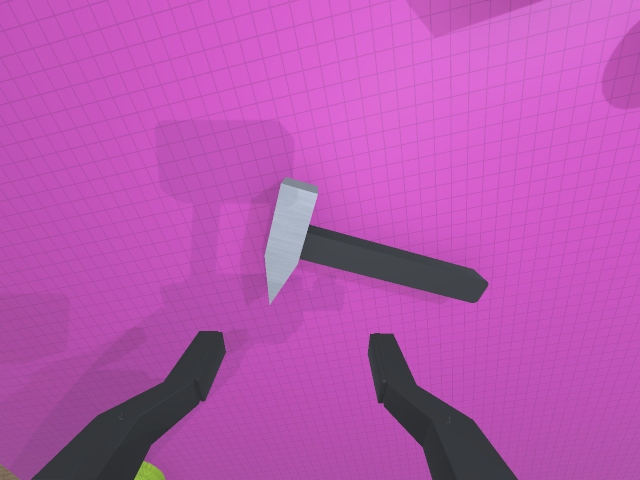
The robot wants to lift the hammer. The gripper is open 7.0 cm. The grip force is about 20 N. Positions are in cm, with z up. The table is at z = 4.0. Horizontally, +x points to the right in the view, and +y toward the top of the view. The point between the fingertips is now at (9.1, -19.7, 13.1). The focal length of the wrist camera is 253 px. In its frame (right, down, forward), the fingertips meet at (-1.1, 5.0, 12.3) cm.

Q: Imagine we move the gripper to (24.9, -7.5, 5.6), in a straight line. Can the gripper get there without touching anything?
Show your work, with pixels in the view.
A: Path of the gripper's tip: (296, 342) to (579, 77)
Height above the table: 9.1 cm to 1.6 cm
Nothing is in the way.
Answer: Yes
